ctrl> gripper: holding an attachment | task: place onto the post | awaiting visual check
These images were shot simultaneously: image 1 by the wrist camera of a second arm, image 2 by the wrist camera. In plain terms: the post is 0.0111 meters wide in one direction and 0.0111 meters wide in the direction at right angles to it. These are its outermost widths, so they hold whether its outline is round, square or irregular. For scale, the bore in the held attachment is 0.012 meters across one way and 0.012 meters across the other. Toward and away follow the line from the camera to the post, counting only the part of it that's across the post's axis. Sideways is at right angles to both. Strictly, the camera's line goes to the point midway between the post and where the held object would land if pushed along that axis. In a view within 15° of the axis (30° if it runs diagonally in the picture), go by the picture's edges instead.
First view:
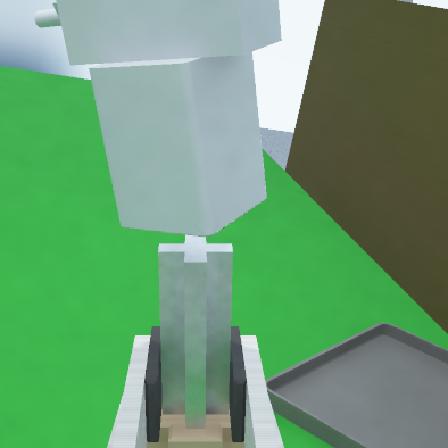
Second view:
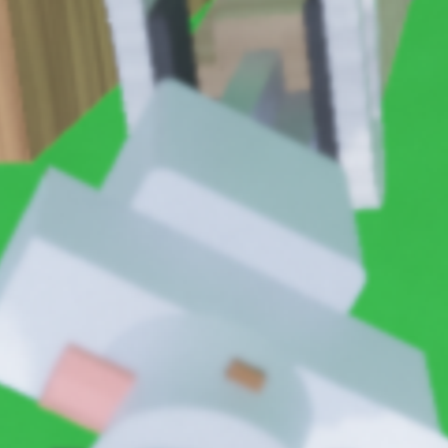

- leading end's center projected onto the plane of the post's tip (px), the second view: [220, 186]
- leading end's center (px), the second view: [208, 213]
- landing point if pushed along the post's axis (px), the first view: [194, 254]
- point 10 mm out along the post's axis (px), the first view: [195, 182]

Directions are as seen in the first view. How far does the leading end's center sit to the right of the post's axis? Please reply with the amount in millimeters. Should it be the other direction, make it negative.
-0.1
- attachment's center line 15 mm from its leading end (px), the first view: [178, 105]

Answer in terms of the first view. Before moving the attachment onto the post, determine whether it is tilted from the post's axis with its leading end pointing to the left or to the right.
right

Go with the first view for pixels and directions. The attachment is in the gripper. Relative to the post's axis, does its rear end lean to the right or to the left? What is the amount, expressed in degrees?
left, 8.2 deg
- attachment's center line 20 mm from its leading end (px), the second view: [207, 310]
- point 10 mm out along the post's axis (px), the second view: [203, 263]

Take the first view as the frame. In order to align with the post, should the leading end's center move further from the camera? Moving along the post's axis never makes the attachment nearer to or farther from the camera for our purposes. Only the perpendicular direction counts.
yes

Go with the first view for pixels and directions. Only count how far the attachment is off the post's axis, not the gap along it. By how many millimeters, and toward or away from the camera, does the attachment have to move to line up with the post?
2.6 mm away from the camera.
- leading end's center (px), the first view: [194, 212]
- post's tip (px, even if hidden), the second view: [222, 218]
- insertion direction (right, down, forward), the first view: [0.00, 0.88, 0.48]
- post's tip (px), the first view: [195, 247]
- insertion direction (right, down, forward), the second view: [0.14, -0.41, 0.90]

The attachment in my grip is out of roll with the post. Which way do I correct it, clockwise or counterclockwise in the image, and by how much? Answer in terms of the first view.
Counterclockwise, by 34.3°.

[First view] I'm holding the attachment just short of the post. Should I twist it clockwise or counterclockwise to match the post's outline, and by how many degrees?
Counterclockwise, 34.3 degrees.
